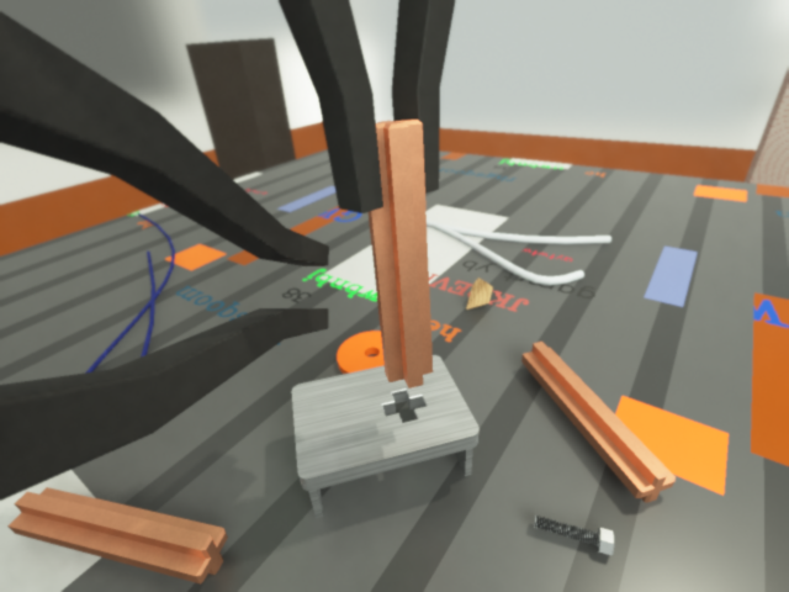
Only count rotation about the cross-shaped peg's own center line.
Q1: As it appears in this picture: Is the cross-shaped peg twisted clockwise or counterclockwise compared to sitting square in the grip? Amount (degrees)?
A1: Clockwise, 29°

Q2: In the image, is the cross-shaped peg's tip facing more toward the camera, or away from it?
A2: Away

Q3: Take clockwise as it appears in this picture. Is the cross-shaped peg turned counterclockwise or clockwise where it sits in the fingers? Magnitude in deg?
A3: Clockwise, 29°
